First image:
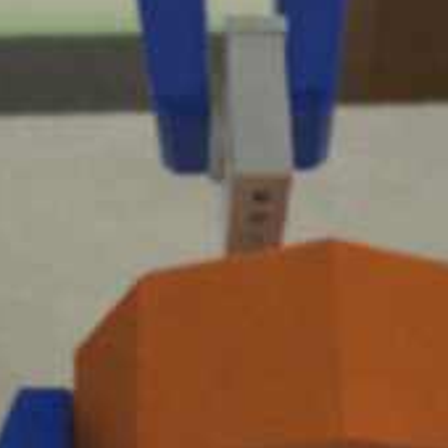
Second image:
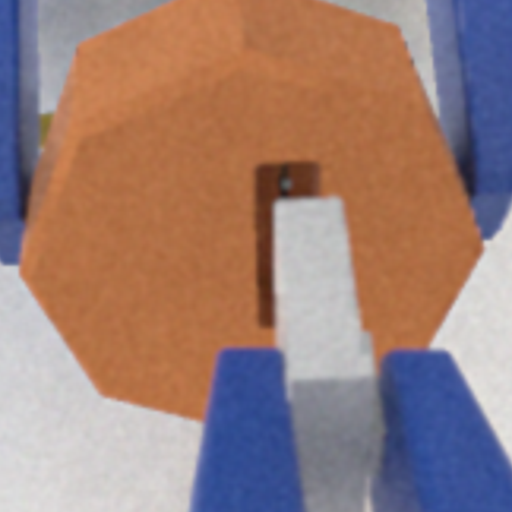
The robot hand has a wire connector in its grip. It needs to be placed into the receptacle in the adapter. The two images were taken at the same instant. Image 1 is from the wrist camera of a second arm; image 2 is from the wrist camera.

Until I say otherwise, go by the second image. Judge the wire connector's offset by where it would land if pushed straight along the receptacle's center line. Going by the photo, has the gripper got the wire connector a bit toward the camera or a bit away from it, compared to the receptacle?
A bit toward the camera, 3 mm.

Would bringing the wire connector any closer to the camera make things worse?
Yes

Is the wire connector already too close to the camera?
Yes

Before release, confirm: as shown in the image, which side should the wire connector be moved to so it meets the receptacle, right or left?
Left

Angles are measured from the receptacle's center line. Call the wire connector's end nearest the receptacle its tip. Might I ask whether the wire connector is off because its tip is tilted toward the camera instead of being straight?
Yes

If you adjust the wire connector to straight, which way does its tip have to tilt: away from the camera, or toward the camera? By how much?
Away from the camera, 10 degrees

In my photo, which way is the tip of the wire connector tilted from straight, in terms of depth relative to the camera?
Toward the camera

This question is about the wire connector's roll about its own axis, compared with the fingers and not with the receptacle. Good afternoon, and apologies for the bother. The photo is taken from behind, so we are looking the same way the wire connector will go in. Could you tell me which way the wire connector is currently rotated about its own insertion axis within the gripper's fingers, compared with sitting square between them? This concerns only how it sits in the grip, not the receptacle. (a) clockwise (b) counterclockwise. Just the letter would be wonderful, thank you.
b

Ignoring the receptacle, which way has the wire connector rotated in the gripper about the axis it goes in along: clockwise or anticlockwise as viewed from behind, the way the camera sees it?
anticlockwise
